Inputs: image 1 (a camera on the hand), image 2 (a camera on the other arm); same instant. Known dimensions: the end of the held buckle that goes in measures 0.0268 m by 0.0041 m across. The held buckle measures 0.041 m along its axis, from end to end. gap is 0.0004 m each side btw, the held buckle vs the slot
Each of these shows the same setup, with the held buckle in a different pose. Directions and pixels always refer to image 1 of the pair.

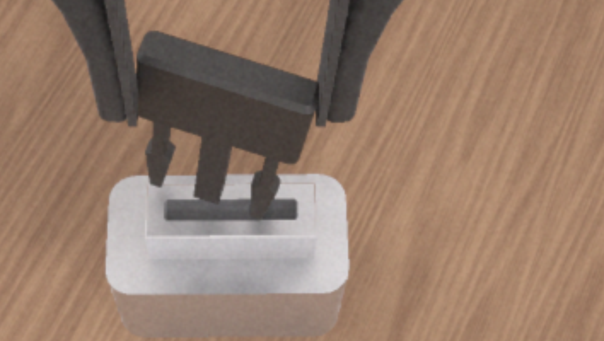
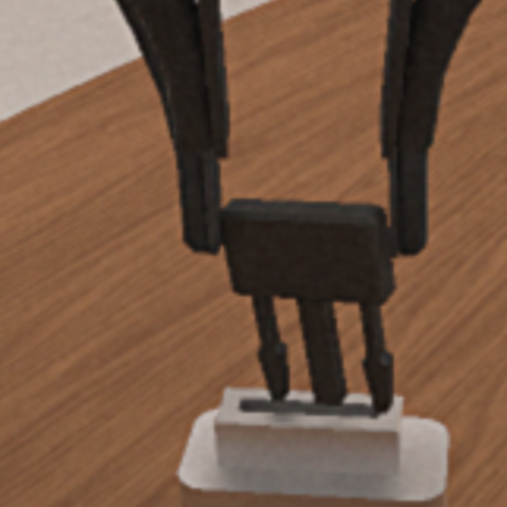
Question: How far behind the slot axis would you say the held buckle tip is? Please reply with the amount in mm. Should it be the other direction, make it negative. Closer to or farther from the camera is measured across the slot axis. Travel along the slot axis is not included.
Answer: 2
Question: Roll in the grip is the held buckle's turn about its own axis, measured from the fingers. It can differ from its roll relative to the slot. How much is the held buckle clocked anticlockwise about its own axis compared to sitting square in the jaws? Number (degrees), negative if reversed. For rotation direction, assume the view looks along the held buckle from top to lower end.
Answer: -16
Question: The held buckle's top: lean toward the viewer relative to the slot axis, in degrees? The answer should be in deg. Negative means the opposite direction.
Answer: -1
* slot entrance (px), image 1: (230, 209)
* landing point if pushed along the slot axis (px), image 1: (209, 201)
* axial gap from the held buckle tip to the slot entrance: 3 mm

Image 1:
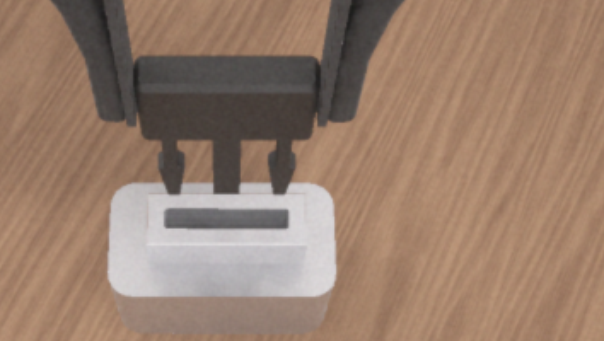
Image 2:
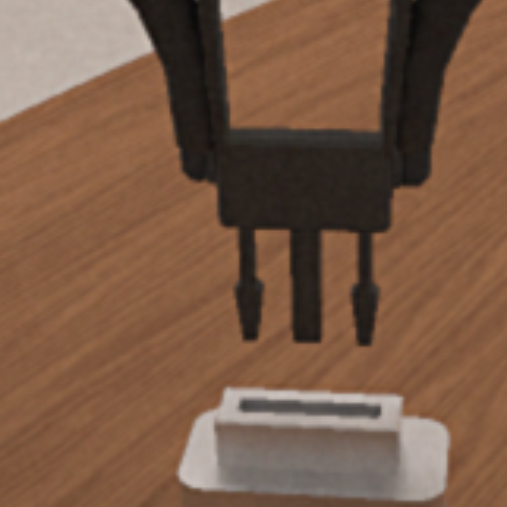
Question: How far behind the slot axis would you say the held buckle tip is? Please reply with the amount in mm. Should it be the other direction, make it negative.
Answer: 0
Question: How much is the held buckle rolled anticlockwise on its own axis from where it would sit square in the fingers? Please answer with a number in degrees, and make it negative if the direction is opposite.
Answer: 0
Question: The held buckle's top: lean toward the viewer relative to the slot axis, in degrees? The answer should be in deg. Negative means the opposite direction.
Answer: 0
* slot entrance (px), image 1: (226, 218)
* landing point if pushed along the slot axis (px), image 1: (226, 218)
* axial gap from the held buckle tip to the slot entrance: 15 mm

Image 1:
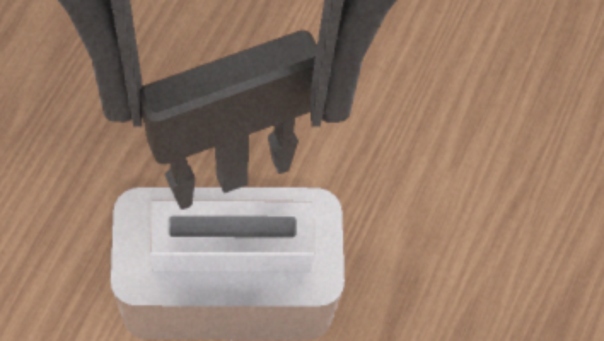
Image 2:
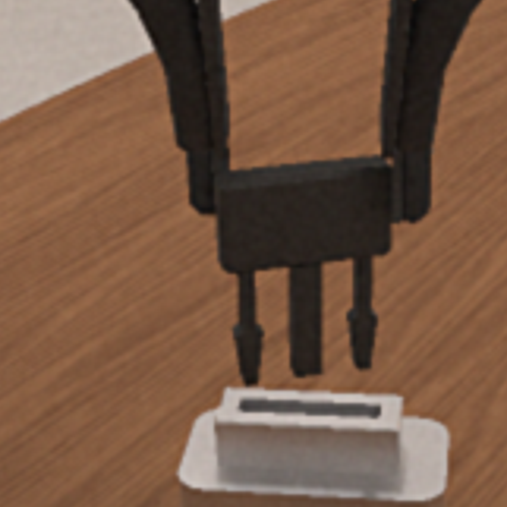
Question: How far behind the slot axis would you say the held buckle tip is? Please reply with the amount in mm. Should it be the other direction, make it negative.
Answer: 5
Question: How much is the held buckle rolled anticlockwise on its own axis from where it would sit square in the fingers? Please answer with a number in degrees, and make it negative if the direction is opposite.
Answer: 22
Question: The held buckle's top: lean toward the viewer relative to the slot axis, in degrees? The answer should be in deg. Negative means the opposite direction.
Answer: 0
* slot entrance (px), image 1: (232, 226)
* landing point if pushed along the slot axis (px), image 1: (231, 204)
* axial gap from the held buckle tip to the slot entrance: 11 mm

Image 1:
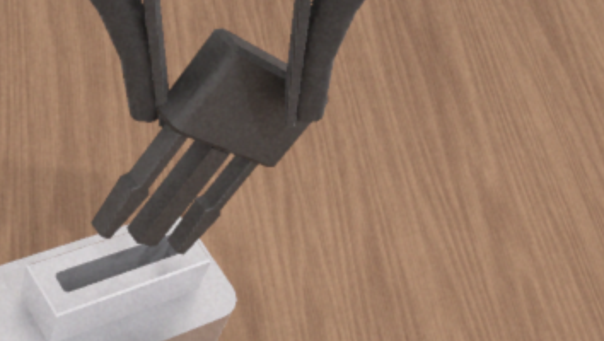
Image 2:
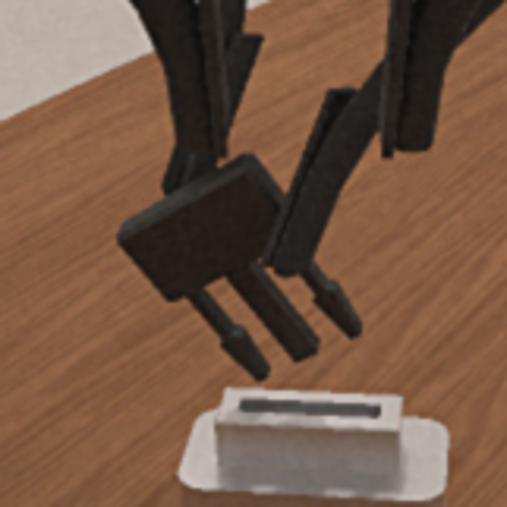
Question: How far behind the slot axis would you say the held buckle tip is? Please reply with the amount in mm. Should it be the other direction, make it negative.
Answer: -2
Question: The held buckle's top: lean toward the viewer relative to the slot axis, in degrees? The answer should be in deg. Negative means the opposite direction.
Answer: -28
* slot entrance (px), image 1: (121, 262)
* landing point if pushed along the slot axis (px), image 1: (129, 272)
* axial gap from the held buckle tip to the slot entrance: 11 mm
